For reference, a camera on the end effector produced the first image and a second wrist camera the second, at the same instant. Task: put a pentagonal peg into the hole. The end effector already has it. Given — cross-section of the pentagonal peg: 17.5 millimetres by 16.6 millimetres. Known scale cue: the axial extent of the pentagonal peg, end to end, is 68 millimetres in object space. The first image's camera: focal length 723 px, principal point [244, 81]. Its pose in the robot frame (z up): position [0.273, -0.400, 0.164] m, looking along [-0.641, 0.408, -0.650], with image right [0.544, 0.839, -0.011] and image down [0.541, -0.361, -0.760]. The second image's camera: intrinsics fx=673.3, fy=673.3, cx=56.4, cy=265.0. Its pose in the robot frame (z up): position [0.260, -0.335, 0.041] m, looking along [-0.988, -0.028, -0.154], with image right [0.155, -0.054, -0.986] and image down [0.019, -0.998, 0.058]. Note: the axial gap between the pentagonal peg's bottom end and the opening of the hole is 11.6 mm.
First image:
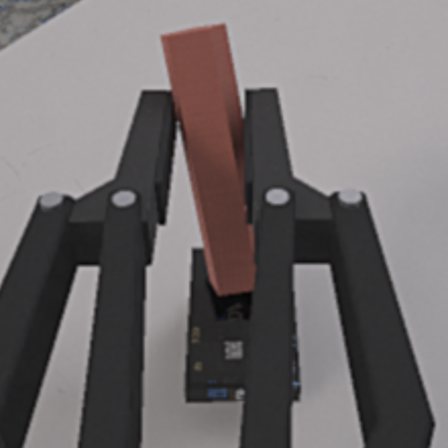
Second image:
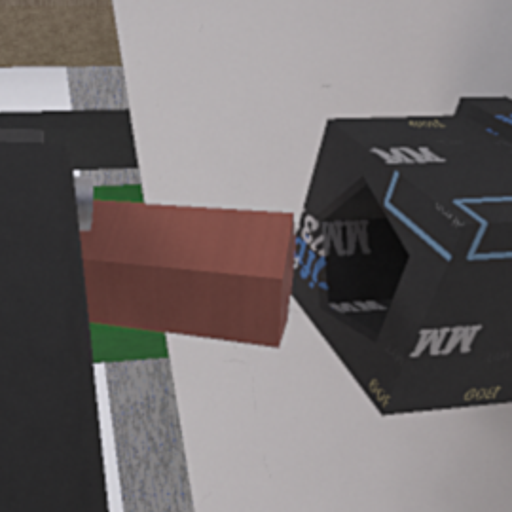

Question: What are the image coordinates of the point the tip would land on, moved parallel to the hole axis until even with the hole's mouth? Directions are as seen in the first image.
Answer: [241, 303]
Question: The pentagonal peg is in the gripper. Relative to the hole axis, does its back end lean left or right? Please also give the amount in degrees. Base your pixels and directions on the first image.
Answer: Left, 9°
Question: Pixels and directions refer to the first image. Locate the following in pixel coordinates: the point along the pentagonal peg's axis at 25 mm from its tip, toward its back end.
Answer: [223, 191]
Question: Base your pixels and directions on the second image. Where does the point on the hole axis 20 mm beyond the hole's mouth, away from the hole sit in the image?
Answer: [217, 268]
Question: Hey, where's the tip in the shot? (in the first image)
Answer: [241, 279]
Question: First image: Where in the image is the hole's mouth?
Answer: [241, 291]
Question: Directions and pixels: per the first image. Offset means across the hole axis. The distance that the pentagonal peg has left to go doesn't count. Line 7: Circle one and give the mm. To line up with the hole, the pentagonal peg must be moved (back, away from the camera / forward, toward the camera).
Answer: Back, away from the camera, 4.0 mm
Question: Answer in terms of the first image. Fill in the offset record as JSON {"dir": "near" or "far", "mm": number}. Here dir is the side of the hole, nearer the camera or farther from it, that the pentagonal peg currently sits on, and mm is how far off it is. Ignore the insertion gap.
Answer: {"dir": "near", "mm": 4.0}
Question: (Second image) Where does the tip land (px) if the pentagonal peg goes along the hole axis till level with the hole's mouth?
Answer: [368, 275]
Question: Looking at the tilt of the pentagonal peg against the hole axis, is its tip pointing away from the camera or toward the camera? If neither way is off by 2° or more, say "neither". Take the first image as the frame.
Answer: Toward
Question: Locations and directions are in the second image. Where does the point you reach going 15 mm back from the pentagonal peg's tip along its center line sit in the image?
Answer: [176, 269]
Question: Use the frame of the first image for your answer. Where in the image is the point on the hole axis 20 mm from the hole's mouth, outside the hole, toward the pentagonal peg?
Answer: [240, 248]
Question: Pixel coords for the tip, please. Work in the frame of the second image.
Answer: [288, 281]
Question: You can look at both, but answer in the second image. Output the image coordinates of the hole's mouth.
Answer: [353, 260]
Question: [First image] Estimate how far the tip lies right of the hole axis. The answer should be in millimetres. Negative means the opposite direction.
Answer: 0.0
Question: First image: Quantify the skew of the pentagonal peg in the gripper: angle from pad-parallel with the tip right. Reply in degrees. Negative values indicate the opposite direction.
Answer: 10
